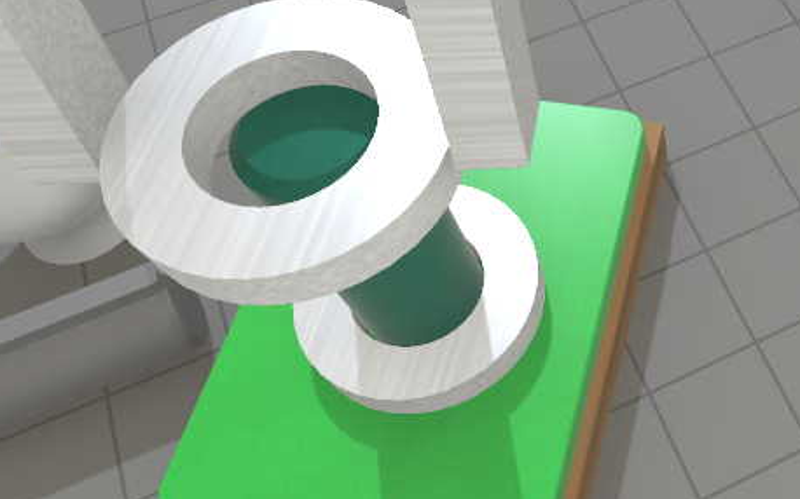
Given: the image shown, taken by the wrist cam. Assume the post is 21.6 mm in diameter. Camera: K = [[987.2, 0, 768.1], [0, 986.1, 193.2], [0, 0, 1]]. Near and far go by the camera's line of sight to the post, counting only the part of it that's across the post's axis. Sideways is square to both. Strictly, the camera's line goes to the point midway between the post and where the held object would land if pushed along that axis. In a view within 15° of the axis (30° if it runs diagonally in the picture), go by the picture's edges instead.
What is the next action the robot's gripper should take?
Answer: Move the held part 2.7 mm right and 4.9 mm to the far side. Then push it straight on.
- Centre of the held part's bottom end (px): [305, 157]
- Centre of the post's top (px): [307, 122]
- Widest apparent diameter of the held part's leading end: 349 px
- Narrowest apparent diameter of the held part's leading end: 257 px
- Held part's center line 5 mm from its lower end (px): [289, 135]
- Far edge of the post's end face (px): [278, 81]
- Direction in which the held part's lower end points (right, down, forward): [-0.02, 0.51, 0.86]
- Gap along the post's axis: 0.1 mm
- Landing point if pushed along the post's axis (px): [305, 158]
